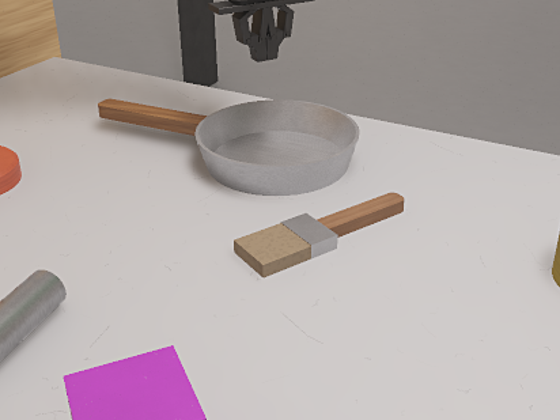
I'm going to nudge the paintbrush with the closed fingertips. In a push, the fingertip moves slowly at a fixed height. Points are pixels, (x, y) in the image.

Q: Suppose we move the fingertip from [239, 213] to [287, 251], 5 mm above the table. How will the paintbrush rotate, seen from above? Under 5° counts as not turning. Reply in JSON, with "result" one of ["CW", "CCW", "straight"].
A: {"result": "CCW"}
